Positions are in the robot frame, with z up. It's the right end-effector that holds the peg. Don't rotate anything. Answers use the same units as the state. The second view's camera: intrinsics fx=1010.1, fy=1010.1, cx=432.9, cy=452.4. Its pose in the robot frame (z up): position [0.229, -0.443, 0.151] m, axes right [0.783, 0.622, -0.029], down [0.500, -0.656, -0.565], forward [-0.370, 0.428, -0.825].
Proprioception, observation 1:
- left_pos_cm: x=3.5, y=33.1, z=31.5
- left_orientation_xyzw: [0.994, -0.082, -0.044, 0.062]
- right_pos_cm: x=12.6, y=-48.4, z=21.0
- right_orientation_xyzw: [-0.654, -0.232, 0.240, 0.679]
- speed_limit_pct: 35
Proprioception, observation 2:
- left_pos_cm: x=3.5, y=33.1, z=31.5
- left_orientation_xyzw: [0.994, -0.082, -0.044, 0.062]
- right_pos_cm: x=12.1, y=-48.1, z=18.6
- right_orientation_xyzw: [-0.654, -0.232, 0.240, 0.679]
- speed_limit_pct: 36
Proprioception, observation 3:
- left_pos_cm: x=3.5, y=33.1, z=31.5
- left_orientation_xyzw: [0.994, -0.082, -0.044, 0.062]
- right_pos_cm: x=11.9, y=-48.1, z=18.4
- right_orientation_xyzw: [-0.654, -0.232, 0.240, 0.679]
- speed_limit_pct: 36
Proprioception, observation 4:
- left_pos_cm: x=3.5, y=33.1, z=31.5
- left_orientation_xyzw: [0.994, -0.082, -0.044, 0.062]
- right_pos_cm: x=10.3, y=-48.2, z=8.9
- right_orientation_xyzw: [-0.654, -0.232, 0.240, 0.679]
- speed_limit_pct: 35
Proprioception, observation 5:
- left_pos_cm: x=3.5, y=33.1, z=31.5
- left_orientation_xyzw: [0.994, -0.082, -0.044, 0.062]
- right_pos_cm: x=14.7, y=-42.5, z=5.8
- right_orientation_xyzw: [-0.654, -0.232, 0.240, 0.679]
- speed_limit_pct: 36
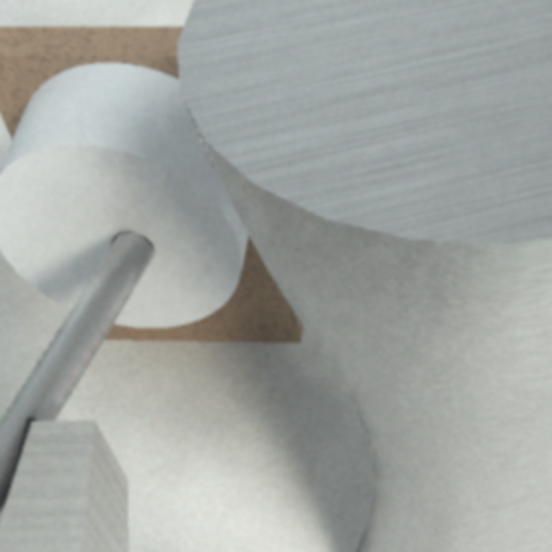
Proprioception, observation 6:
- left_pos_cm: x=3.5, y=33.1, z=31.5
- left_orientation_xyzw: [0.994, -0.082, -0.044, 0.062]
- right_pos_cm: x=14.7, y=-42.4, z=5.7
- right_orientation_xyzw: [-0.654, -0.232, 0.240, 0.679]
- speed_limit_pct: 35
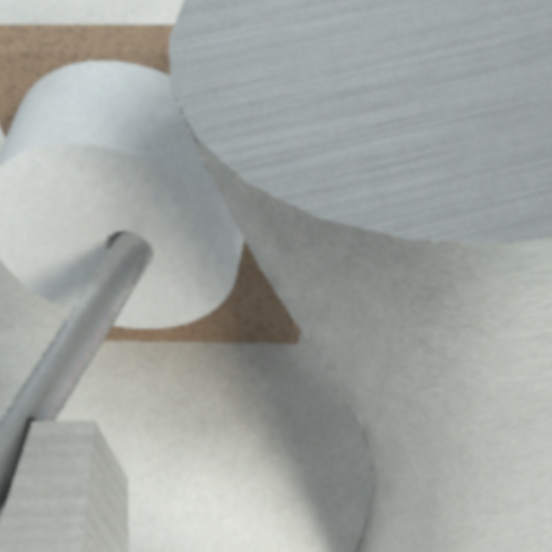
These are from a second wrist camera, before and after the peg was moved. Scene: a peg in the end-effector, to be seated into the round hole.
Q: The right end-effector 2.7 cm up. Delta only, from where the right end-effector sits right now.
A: x=0.0, y=0.0, z=2.7

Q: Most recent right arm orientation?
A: [-0.654, -0.232, 0.240, 0.679]
